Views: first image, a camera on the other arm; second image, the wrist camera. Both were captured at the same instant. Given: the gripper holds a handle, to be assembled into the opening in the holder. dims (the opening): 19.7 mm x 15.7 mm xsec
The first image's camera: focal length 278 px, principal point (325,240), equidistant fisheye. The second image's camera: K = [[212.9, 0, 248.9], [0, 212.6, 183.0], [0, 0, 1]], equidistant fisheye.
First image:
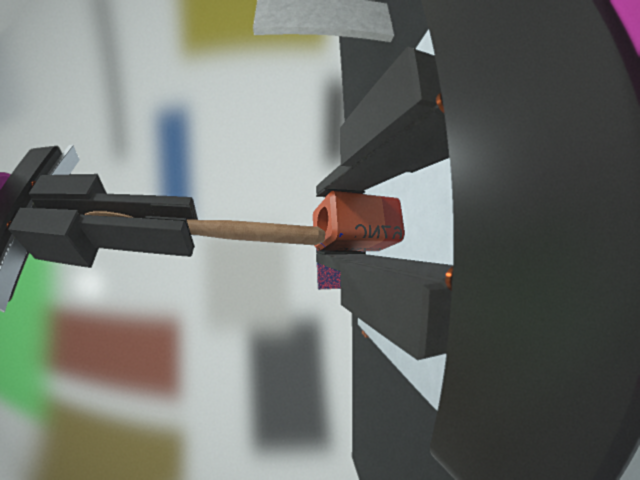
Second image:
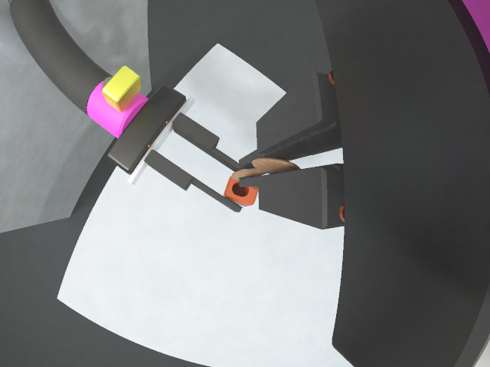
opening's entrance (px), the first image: (322,221)
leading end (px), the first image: (323,236)
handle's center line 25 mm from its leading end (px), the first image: (275,233)
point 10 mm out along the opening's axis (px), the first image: (305,220)
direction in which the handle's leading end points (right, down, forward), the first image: [0.98, 0.07, 0.19]
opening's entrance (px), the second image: (240,189)
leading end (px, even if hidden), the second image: (236,176)
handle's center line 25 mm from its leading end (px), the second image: (240,175)
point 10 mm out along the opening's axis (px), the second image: (241,188)
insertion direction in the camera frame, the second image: [-0.16, 0.13, 0.98]
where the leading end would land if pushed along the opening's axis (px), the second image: (235,177)
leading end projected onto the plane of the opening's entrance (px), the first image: (329,236)

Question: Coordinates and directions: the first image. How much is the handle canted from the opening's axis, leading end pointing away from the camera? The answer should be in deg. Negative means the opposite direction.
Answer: -8.5

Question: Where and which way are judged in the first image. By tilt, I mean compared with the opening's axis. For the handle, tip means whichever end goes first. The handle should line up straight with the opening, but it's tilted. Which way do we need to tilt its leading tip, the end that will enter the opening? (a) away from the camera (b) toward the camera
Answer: a

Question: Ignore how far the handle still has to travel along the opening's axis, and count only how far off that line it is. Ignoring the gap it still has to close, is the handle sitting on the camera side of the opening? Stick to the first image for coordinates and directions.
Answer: Yes

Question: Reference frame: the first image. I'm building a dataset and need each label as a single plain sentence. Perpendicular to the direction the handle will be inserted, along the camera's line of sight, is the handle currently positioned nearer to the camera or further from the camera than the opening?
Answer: It is positioned nearer to the camera.

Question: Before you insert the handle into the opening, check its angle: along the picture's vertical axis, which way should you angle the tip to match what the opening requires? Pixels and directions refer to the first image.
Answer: Up

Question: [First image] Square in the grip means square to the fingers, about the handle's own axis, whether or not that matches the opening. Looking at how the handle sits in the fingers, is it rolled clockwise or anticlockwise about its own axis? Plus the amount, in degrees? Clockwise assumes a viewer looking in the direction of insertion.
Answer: 18.6° clockwise

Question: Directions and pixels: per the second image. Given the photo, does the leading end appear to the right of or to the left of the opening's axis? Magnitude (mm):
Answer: 5.4 mm left

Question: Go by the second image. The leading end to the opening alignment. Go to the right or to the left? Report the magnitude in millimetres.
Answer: 5.4 mm right
